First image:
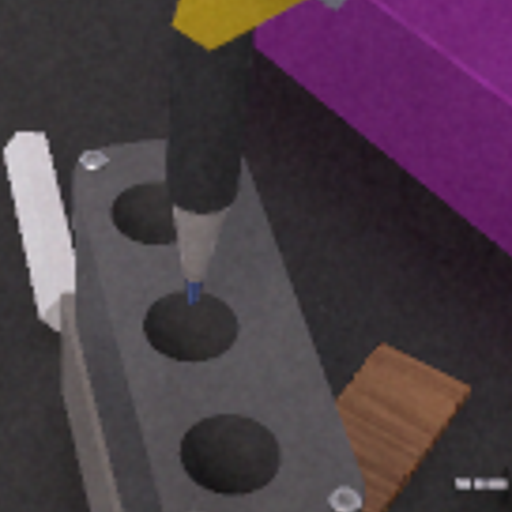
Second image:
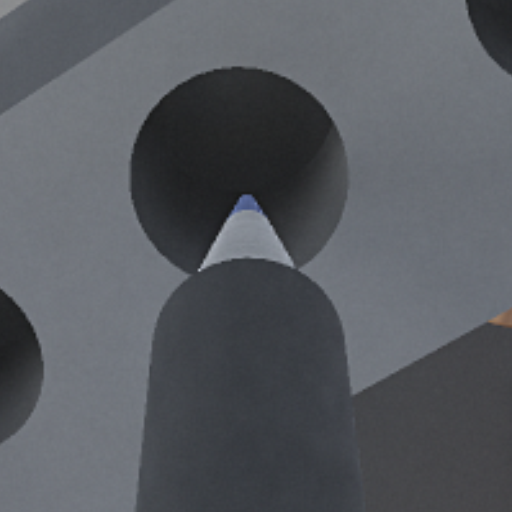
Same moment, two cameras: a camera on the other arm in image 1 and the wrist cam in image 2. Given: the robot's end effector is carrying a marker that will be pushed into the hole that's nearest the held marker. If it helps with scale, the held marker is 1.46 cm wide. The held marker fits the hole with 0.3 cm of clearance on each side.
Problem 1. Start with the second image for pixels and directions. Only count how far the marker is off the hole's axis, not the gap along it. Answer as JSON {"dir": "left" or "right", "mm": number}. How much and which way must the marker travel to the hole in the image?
{"dir": "left", "mm": 1}
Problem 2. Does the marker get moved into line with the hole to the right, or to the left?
left
